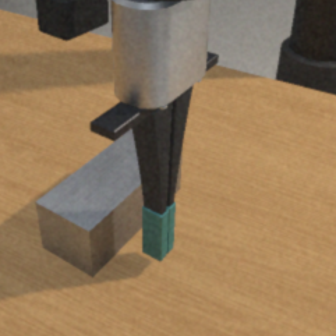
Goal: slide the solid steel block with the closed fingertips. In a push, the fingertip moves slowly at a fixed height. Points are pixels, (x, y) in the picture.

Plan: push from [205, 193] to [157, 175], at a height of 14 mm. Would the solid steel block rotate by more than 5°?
Yes
